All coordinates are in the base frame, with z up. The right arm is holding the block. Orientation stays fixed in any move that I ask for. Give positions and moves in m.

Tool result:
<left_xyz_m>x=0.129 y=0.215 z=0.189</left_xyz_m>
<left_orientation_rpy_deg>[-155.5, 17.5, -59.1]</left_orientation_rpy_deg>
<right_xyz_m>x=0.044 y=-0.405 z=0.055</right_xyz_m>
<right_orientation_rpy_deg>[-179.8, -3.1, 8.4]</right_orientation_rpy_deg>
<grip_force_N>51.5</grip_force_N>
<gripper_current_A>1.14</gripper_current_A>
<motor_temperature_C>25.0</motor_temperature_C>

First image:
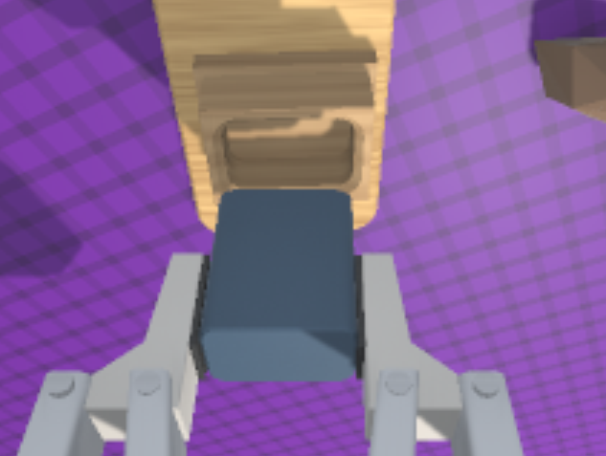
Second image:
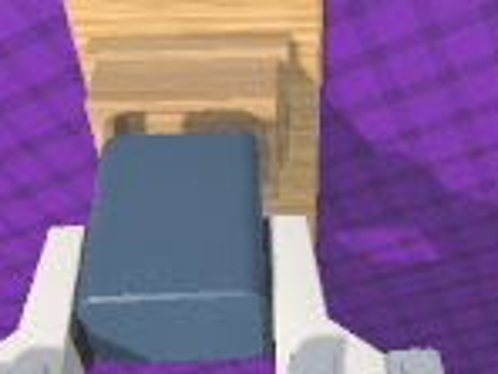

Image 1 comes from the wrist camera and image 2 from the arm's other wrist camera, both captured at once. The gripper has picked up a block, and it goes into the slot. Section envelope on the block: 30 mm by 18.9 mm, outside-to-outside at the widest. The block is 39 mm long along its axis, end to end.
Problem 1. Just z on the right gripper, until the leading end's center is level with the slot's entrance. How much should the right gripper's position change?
x=0.000 y=0.000 z=-0.012
